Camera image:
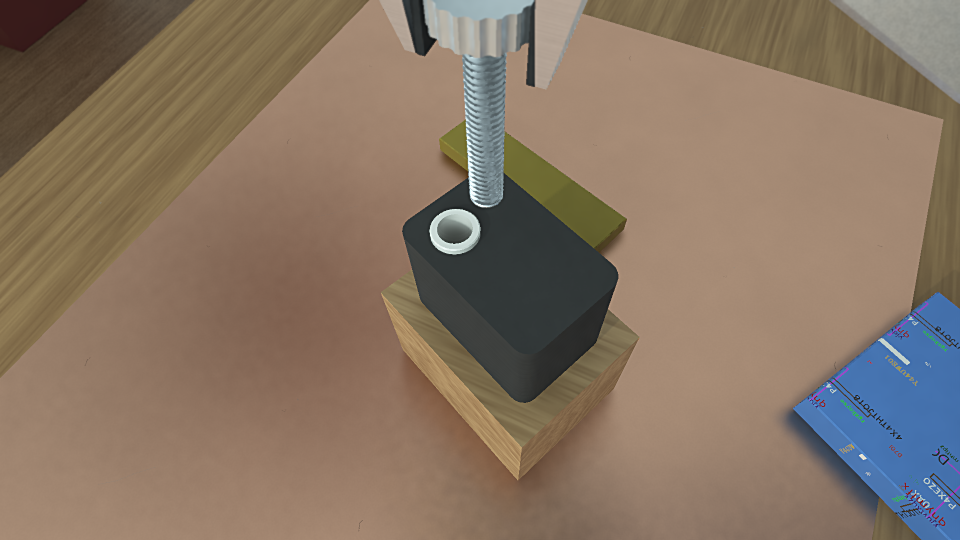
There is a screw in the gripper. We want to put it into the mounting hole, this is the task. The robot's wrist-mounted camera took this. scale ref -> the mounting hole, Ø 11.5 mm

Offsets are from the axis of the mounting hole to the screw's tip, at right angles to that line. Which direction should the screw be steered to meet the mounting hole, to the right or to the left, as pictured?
It should be steered to the left.
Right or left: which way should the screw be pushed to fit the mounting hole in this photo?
It should be pushed to the left.
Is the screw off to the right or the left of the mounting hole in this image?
The right
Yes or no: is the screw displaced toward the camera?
Yes
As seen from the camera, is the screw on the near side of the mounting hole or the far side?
near
